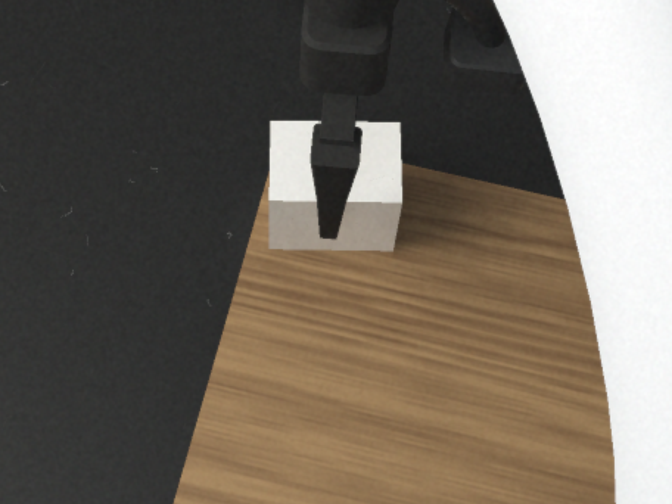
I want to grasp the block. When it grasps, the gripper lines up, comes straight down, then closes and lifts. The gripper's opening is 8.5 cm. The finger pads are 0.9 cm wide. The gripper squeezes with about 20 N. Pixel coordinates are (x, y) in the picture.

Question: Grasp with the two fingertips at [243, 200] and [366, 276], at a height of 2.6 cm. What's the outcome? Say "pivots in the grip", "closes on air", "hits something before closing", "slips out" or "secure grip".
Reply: slips out
